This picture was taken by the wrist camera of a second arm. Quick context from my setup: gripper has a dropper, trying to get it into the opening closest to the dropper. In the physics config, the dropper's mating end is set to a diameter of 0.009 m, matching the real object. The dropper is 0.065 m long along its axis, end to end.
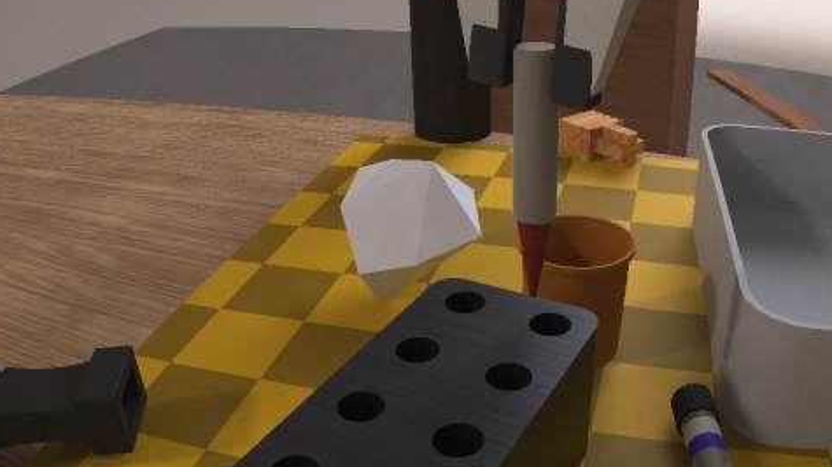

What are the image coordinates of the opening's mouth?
(550, 324)
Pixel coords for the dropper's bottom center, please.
(532, 295)
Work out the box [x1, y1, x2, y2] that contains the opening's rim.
[528, 312, 571, 336]
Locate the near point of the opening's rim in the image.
(550, 336)
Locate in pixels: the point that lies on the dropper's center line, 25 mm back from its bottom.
(534, 206)
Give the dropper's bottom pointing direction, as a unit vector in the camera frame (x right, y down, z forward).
[0.01, 0.87, 0.50]
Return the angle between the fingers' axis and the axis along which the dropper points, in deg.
6
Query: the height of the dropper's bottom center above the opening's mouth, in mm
5.2
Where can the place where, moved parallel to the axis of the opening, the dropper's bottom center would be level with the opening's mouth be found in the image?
(532, 312)
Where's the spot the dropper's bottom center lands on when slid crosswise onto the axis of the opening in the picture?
(550, 306)
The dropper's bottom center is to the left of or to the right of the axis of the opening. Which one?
Left
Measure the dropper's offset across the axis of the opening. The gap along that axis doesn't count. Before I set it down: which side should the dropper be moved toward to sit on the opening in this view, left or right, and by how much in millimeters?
Right, 4.7 millimeters
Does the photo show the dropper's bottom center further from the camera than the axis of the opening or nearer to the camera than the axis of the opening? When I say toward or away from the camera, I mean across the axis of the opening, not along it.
Further
